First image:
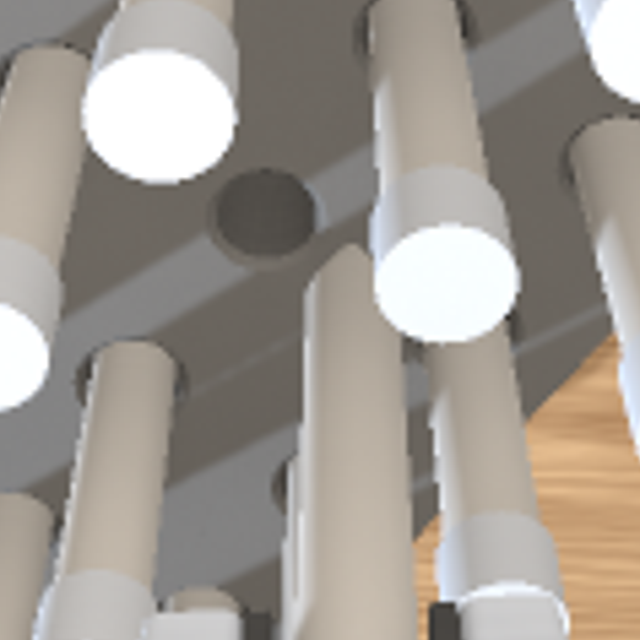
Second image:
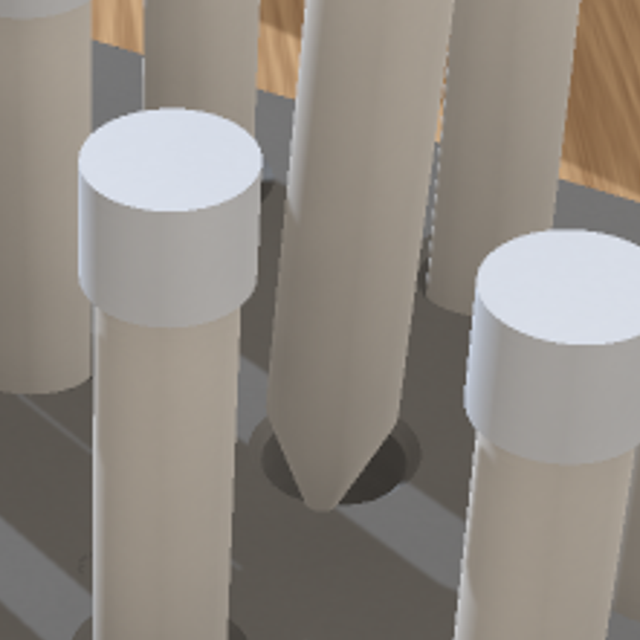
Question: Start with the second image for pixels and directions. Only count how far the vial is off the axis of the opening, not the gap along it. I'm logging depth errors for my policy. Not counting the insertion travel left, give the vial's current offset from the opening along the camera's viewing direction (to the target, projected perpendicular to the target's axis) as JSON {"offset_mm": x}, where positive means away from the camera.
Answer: {"offset_mm": -11}

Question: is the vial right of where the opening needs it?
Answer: no

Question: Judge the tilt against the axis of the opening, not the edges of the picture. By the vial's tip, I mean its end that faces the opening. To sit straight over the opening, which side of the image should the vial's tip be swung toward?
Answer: Right

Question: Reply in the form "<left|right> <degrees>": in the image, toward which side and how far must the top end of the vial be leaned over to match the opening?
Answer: left 2.2
